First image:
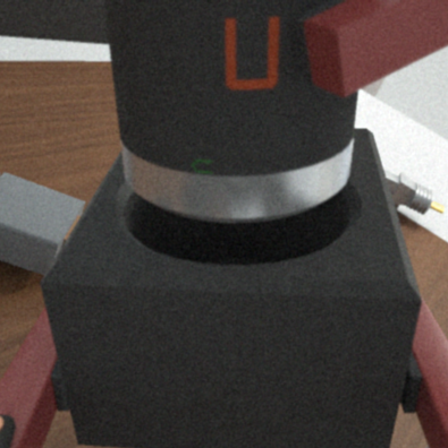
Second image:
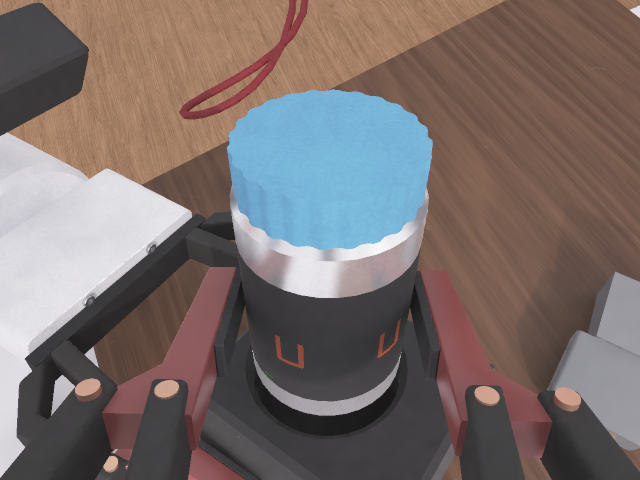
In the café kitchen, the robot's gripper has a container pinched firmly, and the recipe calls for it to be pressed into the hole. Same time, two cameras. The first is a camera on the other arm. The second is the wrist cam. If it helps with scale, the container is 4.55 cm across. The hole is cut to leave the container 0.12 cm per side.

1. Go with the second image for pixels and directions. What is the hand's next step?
It's lined up and straight, so guide it straight in.
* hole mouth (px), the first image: [236, 197]
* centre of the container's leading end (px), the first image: [236, 172]
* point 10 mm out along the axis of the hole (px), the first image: [236, 152]
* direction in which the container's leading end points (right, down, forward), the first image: [0.01, 0.82, 0.57]
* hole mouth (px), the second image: [326, 361]
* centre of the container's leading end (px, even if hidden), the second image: [326, 351]
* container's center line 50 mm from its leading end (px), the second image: [328, 235]
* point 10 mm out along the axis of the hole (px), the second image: [326, 343]
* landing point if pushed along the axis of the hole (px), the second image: [326, 361]
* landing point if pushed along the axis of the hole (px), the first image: [236, 197]
